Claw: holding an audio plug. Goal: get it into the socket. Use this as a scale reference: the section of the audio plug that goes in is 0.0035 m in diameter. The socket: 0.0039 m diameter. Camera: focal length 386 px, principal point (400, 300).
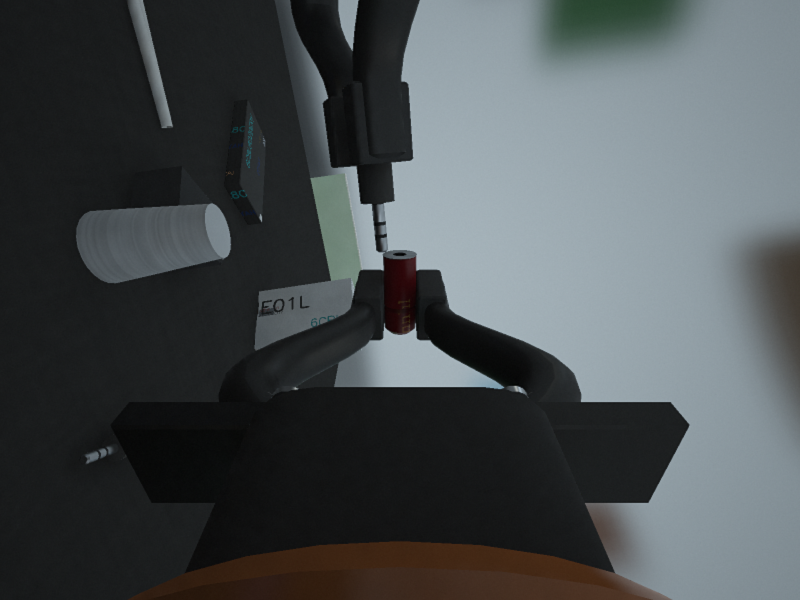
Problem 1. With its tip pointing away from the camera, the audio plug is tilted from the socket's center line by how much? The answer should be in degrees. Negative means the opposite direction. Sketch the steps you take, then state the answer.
If it were straight, the audio plug would be seen about 75° from end-on
It's seen about 79° from end-on
Its tail end leans 79 - 75 = 4° further from the camera, so its tip points nearer to the camera
=> -4
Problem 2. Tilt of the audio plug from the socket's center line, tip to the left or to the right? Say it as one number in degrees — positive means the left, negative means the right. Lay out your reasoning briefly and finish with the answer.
Tip at (382, 251)
20 mm back along its center line: (375, 179)
If it were straight, that would be at (380, 179)
The difference has a component of 5.4 px to the left
At about 3.67 px/mm, that's 5.4 / 3.67 = 1.5 mm
Its tail end leans asin(1.5 / 20) = 4° that way, so its tip points to the right
=> -4
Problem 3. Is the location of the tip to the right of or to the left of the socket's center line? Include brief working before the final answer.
Tip at (382, 251), socket at (399, 254)
Gap along the axis ≈ 0.3 mm
Pushed straight in, it lands at (382, 252)
Its miss has a component of 17.3 px to the left
Scale that way ≈ 3.47 px/mm
Offset = 17.3 / 3.47 = 5.0 mm
=> Left
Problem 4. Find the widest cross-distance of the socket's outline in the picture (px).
14 px
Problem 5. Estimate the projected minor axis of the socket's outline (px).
4 px
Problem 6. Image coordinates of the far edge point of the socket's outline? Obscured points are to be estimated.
(399, 252)
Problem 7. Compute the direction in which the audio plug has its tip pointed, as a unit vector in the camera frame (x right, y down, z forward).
[0.08, 0.94, 0.32]
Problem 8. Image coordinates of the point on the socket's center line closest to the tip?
(399, 253)
